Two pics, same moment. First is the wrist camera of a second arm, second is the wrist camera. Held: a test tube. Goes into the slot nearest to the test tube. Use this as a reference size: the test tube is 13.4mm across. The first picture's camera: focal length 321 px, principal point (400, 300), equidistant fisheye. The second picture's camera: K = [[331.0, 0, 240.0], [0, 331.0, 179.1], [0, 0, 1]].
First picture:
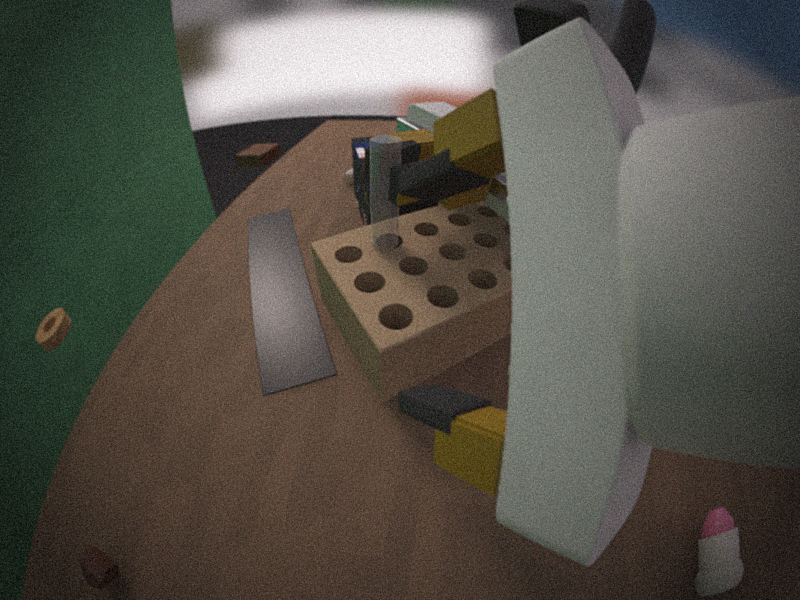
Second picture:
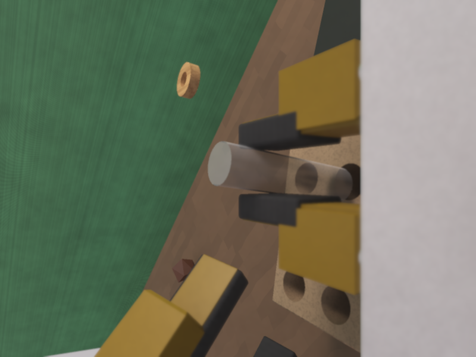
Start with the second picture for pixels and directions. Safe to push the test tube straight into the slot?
No. Move the test tube 1.9 mm up in the image and 4.0 mm closer to the camera. Then push it straight in.

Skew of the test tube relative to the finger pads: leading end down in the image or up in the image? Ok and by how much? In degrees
Down, 7°

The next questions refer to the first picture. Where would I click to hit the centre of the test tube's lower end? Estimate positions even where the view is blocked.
(384, 243)

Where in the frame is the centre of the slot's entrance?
(389, 240)

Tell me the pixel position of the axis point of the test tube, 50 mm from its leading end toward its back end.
(385, 149)

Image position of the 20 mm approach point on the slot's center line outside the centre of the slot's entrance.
(389, 207)

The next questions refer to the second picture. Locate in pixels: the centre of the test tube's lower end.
(339, 185)

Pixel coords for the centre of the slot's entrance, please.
(349, 181)

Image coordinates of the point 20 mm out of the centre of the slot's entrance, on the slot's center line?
(311, 175)

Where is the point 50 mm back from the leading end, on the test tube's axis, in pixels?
(233, 166)

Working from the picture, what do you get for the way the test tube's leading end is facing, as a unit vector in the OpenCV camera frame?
[0.82, 0.13, 0.56]

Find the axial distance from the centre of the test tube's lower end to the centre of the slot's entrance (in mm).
0.4 mm

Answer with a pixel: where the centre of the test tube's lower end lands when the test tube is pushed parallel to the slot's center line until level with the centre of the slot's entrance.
(340, 185)

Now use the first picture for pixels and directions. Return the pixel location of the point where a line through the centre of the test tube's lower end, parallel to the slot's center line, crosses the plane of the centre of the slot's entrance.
(384, 244)
